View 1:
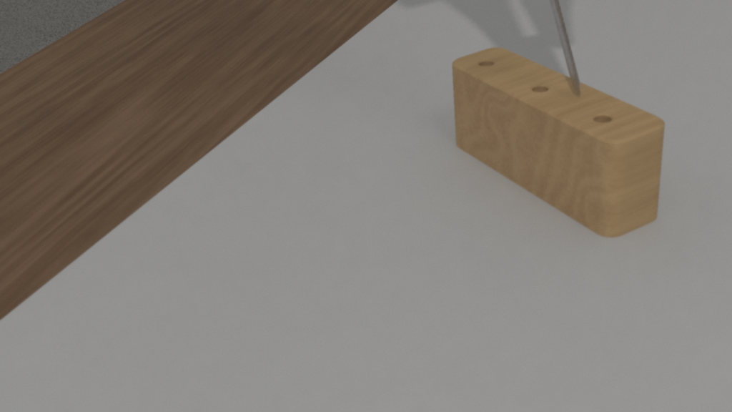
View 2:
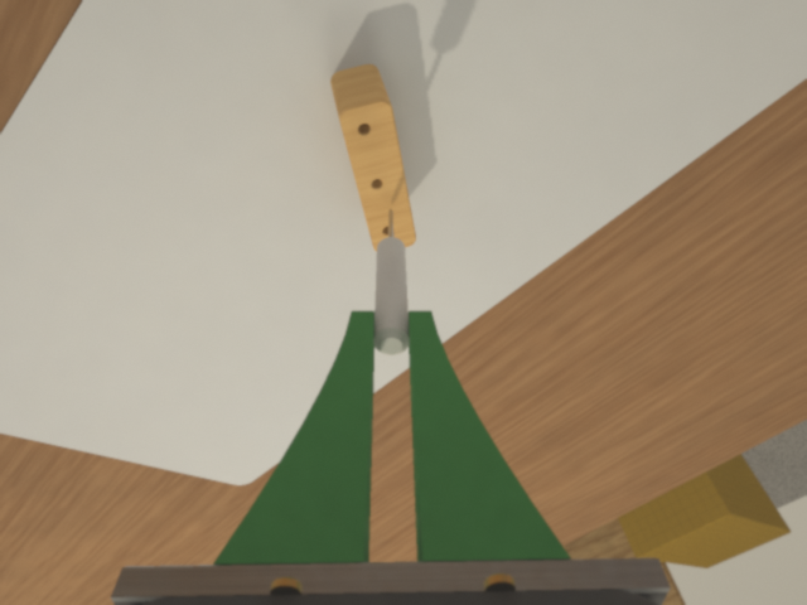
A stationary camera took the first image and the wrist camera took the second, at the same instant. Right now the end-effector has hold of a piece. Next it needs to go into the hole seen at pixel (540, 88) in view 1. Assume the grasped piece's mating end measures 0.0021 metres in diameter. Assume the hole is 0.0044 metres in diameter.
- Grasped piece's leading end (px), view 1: (579, 94)
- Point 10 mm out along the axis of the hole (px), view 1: (540, 53)
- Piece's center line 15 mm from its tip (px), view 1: (564, 40)
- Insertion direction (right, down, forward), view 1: [0.10, 0.85, 0.51]
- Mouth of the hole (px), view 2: (377, 184)
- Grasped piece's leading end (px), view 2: (390, 208)
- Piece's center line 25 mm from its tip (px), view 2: (390, 239)
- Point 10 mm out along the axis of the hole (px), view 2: (381, 200)
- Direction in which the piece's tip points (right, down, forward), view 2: [-0.02, -0.58, 0.82]
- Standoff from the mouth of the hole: 0.14 cm
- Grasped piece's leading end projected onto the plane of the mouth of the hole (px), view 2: (390, 206)
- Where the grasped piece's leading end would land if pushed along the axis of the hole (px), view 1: (578, 99)
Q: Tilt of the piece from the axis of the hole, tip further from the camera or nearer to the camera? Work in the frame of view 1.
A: Nearer
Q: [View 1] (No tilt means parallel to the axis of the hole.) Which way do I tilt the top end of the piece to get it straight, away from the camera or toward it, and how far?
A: Toward the camera, 6 degrees
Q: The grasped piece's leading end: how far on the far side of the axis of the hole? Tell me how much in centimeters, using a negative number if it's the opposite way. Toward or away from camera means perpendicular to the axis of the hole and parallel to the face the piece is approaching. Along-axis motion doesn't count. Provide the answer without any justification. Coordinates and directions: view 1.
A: -0.73
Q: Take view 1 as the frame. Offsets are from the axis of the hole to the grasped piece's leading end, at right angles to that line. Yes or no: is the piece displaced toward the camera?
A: Yes
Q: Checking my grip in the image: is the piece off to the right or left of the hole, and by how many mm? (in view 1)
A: Right, 10.1 mm
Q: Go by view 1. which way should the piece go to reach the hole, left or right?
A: left
